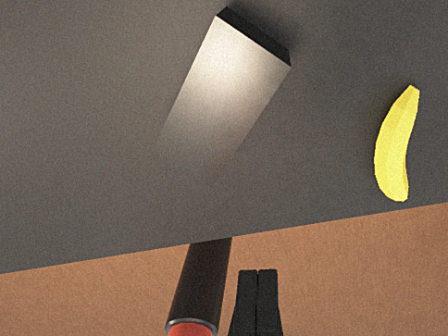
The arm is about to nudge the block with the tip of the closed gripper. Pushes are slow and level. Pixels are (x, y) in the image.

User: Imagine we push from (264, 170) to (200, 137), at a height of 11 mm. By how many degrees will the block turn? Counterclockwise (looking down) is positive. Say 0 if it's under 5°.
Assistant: -26
